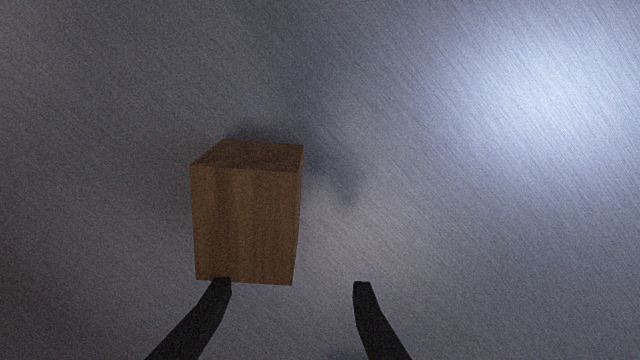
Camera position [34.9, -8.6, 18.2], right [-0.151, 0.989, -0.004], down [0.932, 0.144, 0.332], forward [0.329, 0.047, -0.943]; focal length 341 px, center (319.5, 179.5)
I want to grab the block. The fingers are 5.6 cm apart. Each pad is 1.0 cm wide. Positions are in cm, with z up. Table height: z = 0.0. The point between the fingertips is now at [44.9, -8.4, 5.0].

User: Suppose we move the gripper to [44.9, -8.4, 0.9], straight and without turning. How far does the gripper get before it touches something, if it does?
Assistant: About 0.1 cm
